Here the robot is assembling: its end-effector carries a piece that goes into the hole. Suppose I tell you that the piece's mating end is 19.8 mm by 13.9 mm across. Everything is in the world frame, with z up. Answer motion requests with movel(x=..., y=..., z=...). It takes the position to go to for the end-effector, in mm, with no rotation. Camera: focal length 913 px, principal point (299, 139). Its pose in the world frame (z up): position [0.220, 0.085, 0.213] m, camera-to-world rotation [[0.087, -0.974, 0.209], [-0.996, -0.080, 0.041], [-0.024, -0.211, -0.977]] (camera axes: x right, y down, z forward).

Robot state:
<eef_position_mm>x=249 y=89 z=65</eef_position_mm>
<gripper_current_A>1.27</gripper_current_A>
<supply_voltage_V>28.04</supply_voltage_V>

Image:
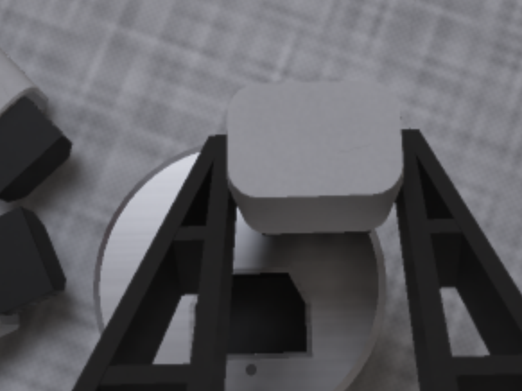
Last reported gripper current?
1.27 A
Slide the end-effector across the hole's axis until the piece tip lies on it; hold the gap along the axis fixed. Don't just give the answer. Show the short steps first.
Now at x=249 y=89 z=65
Move by x=-22 y=10 z=0
x: 249 - 22 = 227
y: 89 + 10 = 99
z: 65 + 0 = 65
So: movel(x=227, y=99, z=65)
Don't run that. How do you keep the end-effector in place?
movel(x=249, y=89, z=65)
